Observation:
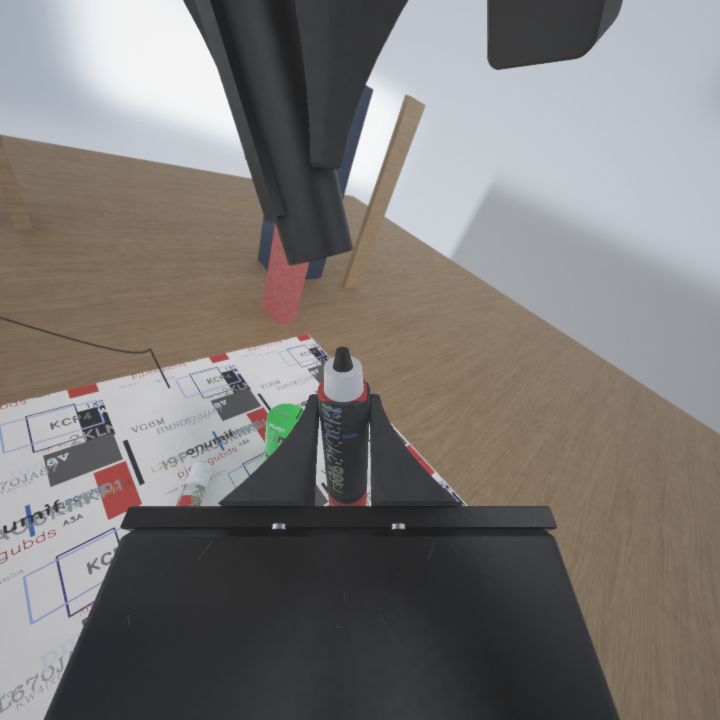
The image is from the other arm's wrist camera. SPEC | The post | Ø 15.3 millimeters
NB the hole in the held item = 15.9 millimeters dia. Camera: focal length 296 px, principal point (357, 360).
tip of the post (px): (342, 350)
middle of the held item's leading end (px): (321, 257)
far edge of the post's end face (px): (342, 346)
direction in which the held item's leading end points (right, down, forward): [0.23, 0.90, 0.37]
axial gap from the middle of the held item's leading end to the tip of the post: 32.9 mm
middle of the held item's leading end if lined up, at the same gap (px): (338, 254)
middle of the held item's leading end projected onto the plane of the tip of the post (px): (328, 354)
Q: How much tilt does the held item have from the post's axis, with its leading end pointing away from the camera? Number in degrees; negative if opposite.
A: -14
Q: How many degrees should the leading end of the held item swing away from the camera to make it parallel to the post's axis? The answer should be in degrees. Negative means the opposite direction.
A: 14
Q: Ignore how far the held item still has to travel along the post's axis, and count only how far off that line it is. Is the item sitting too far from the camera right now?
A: No
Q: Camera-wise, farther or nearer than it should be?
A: Nearer
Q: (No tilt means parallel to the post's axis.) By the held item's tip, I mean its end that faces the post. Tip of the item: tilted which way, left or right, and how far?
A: 12° to the right
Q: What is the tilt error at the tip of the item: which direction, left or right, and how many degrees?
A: Right, 12°
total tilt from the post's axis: 18°
